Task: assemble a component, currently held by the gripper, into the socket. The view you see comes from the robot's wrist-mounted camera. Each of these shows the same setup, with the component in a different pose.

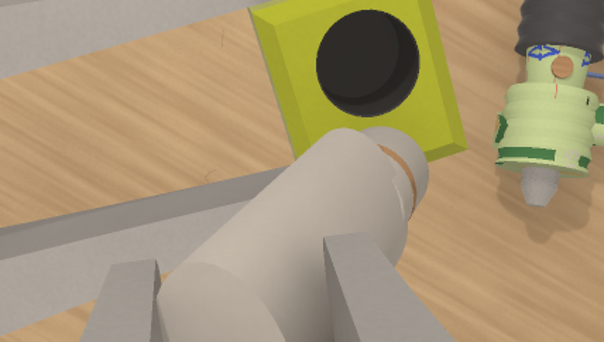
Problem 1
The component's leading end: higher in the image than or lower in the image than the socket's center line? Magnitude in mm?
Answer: lower, 14.9 mm
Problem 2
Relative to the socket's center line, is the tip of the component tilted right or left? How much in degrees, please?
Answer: right, 21.6 degrees
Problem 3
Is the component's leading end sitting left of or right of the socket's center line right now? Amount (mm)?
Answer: right, 1.9 mm
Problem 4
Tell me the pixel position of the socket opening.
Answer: [368, 64]

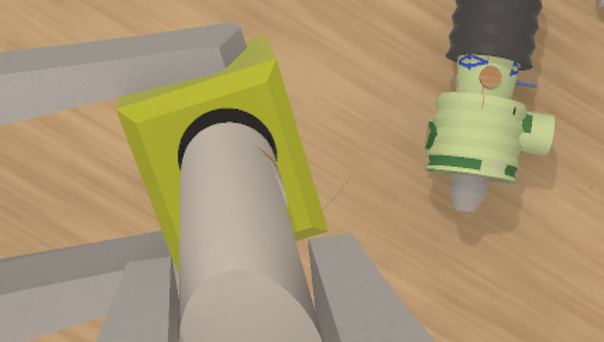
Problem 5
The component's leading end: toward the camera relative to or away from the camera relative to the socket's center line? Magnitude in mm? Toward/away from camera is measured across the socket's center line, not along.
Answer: 0.0 mm
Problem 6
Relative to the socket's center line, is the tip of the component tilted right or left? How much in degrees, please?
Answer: 0.0 degrees
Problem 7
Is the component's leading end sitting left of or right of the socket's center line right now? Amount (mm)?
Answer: 0.0 mm
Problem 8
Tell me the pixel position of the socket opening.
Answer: [227, 157]

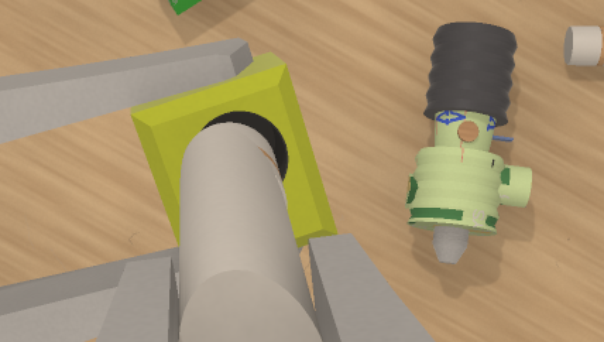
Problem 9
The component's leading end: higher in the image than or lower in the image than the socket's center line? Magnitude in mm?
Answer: higher, 0.5 mm
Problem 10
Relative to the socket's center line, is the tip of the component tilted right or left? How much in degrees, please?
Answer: right, 2.2 degrees
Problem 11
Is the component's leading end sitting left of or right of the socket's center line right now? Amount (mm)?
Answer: left, 2.3 mm
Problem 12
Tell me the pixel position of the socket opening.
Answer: [240, 160]

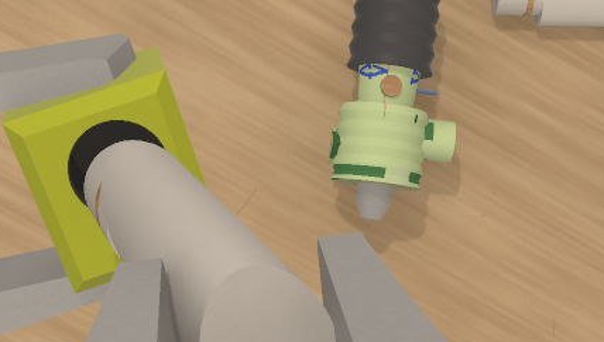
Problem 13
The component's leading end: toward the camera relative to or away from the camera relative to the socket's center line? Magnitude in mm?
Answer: away, 0.8 mm
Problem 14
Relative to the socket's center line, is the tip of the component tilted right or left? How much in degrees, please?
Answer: left, 9.0 degrees
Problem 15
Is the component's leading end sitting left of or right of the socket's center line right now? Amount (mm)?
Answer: right, 1.5 mm
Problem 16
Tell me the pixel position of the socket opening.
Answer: [119, 170]

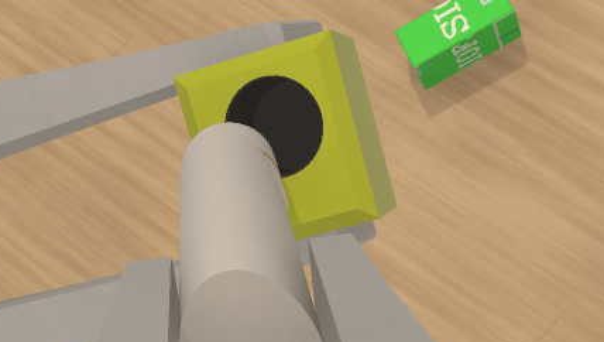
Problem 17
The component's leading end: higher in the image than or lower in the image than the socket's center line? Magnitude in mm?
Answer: lower, 5.7 mm
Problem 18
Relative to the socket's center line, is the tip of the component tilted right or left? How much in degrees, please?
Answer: left, 17.4 degrees
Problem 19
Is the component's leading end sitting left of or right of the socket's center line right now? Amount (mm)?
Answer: left, 5.8 mm
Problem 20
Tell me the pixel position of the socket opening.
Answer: [273, 127]
